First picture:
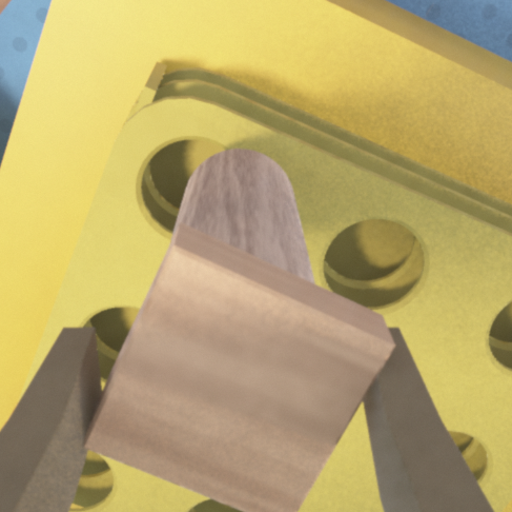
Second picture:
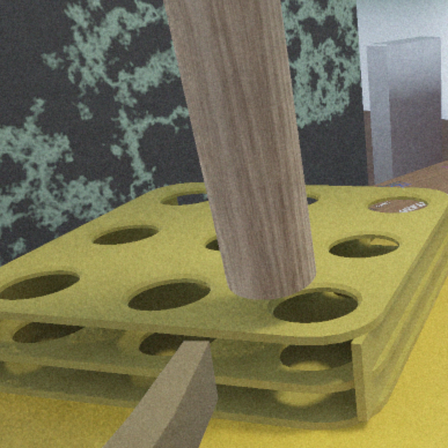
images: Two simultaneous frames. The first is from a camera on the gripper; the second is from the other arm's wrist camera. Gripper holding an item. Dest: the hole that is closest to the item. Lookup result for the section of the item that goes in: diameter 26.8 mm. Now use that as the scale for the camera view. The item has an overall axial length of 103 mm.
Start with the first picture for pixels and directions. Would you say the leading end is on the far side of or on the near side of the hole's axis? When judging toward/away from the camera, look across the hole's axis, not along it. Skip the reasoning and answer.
near side
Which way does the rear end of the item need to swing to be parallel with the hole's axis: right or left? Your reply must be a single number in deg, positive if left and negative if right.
0
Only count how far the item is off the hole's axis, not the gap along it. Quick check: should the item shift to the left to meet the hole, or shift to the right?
It should shift to the left.
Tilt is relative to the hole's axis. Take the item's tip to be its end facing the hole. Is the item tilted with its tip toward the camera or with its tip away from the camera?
It's tilted 8° with its tip away from the camera.
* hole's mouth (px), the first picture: [193, 192]
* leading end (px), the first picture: [239, 204]
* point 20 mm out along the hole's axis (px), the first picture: [187, 223]
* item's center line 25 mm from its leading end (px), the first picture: [238, 232]
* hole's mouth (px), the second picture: [315, 301]
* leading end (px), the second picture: [272, 275]
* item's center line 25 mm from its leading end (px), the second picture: [258, 199]
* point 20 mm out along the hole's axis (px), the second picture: [308, 241]
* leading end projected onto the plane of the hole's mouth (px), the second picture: [276, 307]
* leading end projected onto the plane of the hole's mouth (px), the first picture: [240, 188]
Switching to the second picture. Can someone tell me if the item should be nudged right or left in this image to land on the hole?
It should be nudged right.
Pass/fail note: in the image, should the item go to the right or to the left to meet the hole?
To the right
